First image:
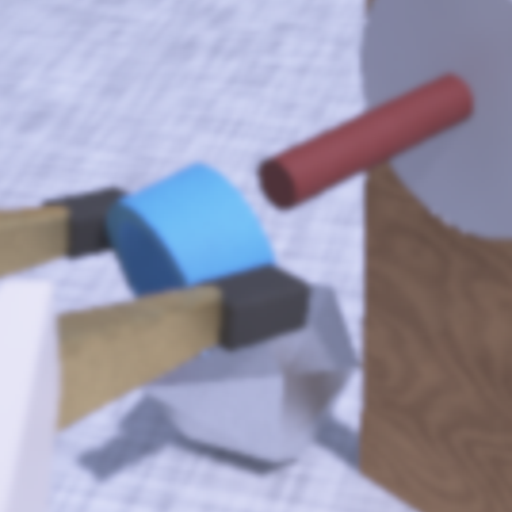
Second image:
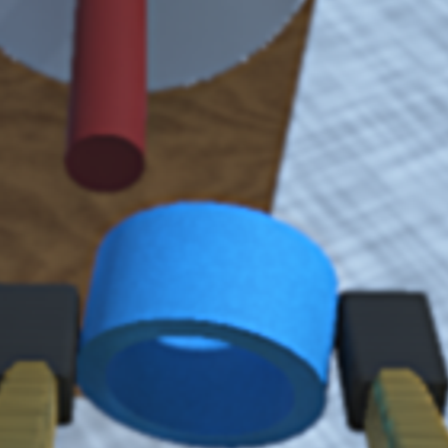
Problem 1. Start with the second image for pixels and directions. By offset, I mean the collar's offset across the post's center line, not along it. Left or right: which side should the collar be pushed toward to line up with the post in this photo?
left
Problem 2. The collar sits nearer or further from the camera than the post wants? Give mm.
Nearer, 3.3 mm.
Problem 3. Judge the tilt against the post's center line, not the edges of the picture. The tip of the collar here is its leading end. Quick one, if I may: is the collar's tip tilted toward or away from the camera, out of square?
Toward
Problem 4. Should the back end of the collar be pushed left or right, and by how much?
Right, 8°
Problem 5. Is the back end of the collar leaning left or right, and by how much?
Left, 8°
